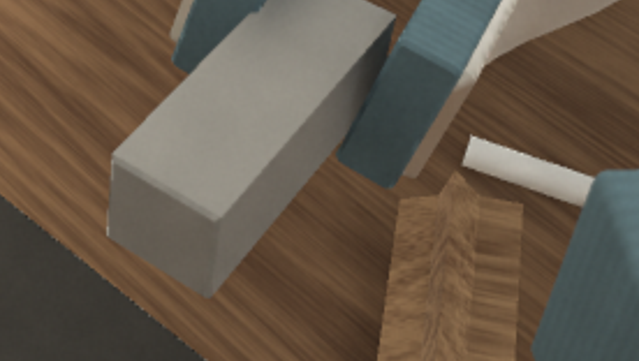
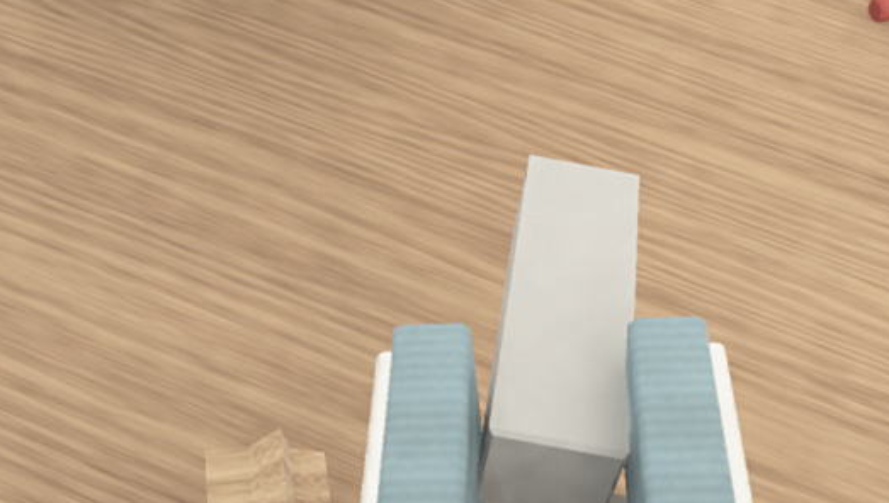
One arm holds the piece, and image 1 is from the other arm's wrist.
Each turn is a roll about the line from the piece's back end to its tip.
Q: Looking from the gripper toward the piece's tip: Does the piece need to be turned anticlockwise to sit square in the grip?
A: Yes

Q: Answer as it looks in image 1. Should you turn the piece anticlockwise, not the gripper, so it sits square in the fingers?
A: No

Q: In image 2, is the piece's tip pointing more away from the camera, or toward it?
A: Away

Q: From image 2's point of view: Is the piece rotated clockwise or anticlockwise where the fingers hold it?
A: Clockwise

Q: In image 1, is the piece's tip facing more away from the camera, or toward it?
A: Toward

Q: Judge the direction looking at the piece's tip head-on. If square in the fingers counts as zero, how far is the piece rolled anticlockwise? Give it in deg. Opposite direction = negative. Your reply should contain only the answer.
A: +11
